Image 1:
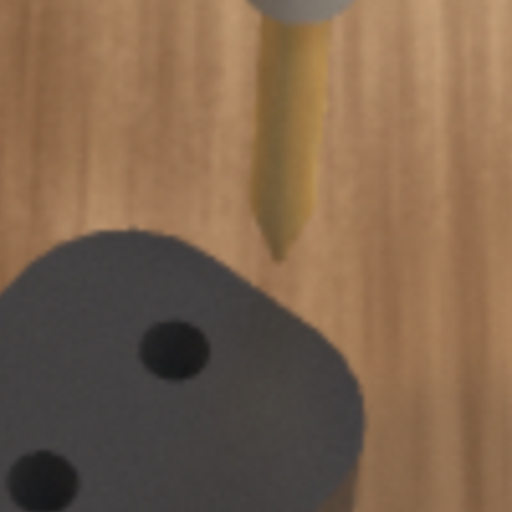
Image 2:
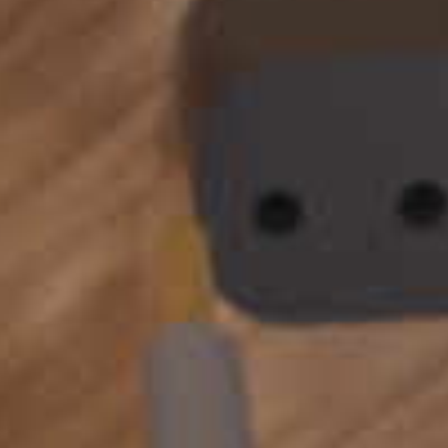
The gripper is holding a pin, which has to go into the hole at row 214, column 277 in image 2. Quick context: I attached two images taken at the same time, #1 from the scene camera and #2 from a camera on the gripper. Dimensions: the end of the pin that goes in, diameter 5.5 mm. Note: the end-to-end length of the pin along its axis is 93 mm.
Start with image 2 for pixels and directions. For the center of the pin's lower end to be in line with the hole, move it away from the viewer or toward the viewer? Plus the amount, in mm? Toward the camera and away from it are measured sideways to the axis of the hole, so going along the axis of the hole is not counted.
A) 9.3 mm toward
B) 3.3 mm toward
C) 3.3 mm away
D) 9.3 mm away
C
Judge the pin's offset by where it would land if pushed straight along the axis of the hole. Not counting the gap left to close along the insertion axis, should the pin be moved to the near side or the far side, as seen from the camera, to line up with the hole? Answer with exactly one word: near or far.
far
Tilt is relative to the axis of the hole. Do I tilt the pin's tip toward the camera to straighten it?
No.
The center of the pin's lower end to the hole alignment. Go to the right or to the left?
right
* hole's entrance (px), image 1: (174, 350)
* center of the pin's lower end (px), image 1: (277, 260)
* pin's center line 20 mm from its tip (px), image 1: (289, 107)
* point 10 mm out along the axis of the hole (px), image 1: (180, 280)
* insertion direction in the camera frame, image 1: [-0.04, 0.65, 0.76]
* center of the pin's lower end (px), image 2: (180, 213)
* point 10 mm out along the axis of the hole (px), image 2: (287, 247)
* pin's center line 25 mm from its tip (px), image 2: (188, 312)
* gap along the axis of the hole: 2.0 mm
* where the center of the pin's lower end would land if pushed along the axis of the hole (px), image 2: (179, 206)
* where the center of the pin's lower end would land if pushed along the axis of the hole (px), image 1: (276, 274)
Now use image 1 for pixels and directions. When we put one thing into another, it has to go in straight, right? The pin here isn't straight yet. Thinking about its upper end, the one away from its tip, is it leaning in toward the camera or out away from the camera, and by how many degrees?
Out away from the camera, 2 degrees.
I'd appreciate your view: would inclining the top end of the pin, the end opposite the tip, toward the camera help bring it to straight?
Yes
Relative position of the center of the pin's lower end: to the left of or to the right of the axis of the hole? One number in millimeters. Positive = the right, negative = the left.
7.6
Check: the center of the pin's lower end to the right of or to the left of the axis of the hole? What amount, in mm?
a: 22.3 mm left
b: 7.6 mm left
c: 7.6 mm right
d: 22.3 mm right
c
